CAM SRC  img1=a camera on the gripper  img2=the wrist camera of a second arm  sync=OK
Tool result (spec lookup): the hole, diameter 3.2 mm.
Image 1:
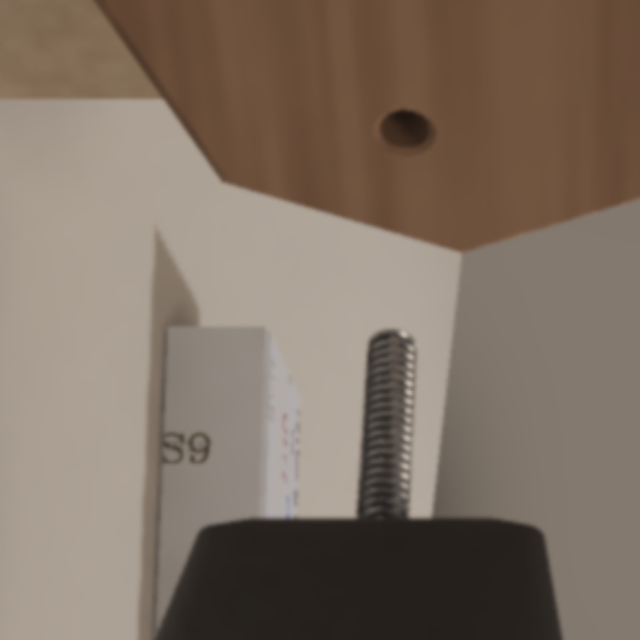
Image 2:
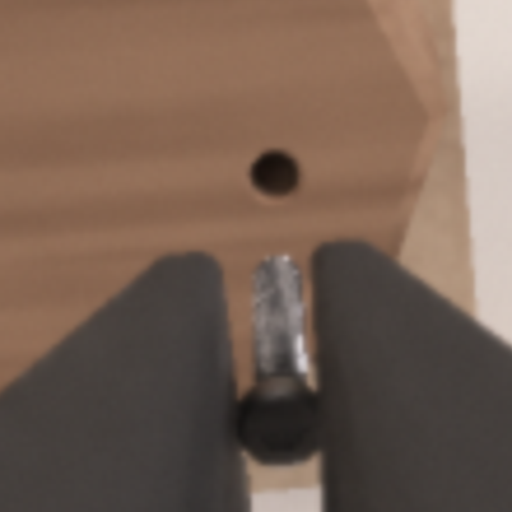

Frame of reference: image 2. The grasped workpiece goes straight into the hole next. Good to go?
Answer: Yes. It's lined up and straight, so slide it straight in.
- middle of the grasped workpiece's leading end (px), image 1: (392, 344)
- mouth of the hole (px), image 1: (404, 132)
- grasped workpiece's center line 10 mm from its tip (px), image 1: (384, 476)
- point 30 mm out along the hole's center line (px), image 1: (380, 495)
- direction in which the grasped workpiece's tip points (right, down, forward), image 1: [-0.01, -0.75, 0.66]
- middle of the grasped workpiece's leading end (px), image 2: (277, 278)
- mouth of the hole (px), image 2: (274, 176)
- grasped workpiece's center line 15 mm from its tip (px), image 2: (280, 374)
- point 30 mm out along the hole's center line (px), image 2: (277, 353)
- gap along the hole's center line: 18.5 mm
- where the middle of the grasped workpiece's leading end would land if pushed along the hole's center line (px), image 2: (275, 175)
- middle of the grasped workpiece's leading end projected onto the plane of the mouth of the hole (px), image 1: (405, 133)
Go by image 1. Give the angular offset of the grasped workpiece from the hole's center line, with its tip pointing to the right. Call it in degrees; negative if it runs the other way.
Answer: 0
